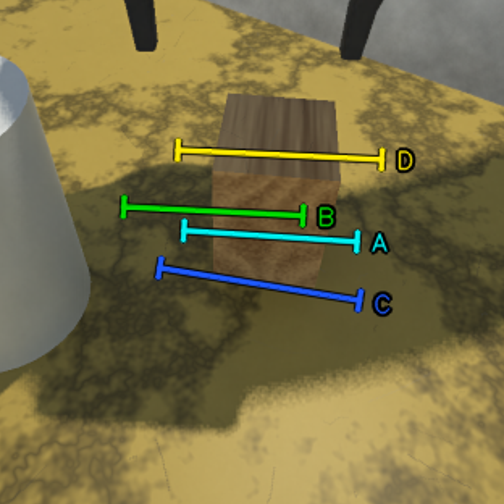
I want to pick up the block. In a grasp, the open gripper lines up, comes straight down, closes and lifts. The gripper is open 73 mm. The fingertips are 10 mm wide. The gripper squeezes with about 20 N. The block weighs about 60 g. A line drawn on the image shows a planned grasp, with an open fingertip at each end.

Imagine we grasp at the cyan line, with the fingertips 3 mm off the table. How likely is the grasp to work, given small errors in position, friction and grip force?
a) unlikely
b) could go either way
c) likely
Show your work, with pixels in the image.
Open fingertips: (183, 230) and (357, 241)
Way in: clear.
The fingers overlap it by 54 mm from their tips.
Width at the pads: 39 mm
Once gripped, the pads press on it head-on.
Weight: about 60 g
Center of mass: (272, 192), 1 mm horizontally from the middle of where it's gripped
The pads can hold that.
Answer: c
